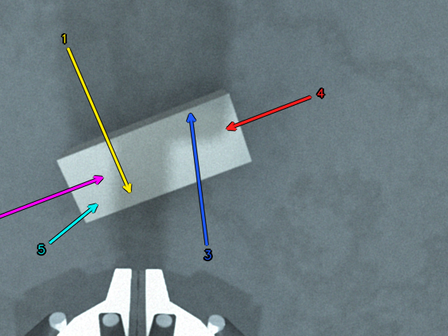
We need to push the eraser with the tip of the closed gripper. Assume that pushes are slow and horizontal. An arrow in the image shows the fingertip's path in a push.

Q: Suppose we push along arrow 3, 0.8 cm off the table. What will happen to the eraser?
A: It slides, and turns counterclockwise by about 45° (seen from above).
